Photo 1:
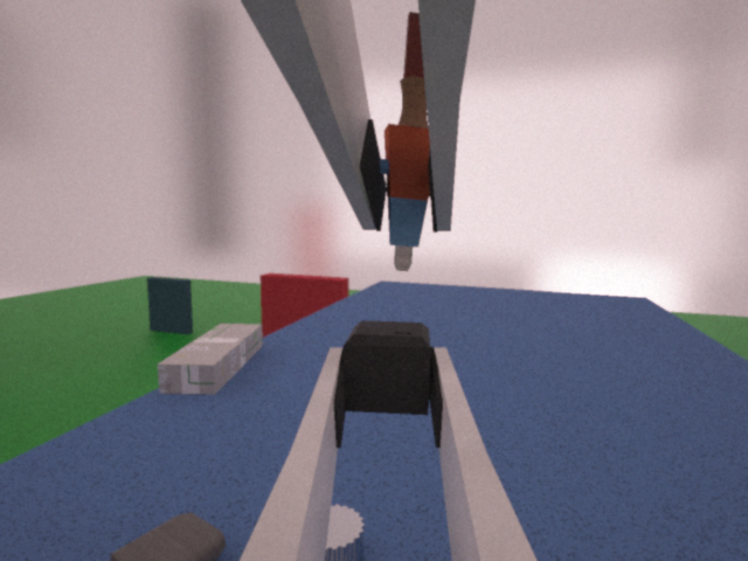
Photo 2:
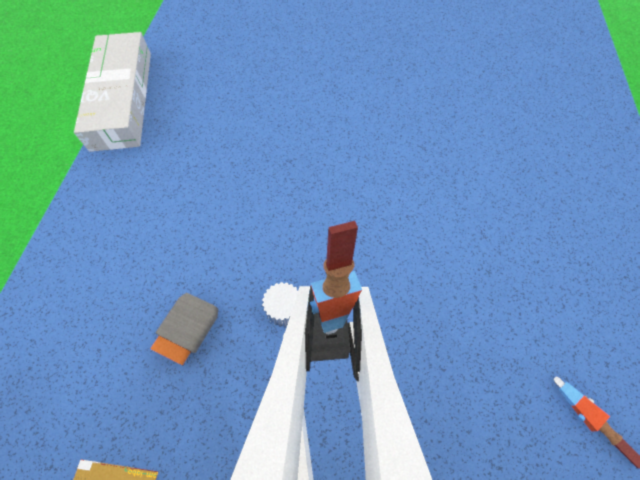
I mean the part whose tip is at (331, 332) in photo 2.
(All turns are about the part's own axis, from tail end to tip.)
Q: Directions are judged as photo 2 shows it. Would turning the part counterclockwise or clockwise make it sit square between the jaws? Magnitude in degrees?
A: clockwise, 20°
